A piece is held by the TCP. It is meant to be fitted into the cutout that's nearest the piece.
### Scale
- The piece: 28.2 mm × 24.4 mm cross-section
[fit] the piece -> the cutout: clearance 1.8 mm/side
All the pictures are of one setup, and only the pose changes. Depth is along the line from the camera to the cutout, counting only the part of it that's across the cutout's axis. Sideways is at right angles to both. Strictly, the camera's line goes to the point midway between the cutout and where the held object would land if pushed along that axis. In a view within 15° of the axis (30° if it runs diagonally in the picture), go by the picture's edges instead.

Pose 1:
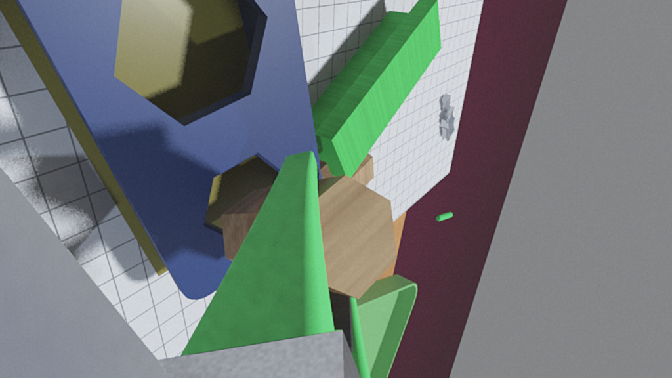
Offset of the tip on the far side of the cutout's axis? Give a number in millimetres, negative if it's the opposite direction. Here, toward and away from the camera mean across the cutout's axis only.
5.1
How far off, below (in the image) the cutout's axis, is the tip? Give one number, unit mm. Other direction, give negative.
5.9
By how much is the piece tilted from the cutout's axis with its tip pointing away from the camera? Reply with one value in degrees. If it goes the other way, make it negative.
30.3
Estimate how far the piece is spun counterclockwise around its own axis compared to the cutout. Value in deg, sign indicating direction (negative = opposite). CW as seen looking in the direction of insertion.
4.3
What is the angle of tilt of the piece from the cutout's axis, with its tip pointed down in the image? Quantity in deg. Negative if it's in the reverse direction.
13.8
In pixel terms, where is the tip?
(258, 231)
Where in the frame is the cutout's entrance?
(247, 198)
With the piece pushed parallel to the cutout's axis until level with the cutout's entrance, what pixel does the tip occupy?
(243, 218)

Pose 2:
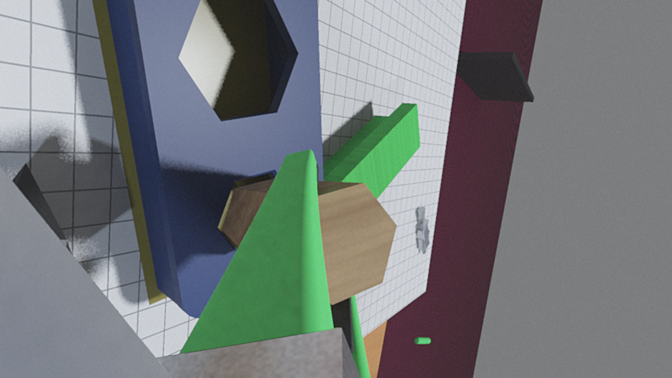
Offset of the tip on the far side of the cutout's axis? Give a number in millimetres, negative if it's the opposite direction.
-4.4
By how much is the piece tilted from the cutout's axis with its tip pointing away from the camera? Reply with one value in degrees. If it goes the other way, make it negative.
19.9
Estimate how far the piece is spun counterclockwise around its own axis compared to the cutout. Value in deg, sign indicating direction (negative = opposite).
1.4
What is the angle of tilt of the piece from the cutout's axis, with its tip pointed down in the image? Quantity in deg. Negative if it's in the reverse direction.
2.6
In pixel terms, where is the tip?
(262, 218)
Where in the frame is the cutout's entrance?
(258, 214)
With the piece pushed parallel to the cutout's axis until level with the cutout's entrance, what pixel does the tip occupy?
(249, 213)

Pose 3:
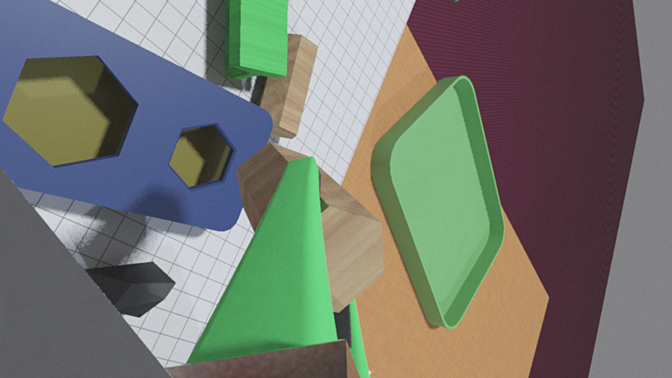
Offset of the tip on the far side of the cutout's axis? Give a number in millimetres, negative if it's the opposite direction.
-7.5
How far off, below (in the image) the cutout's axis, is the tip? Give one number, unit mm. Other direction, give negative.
-1.5
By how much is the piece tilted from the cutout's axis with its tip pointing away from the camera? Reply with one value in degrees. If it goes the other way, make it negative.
17.2
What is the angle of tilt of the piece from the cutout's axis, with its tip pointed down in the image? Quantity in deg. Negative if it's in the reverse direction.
-12.7
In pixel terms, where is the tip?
(275, 181)
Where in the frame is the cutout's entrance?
(204, 157)
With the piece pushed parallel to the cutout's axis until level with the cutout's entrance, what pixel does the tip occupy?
(191, 148)
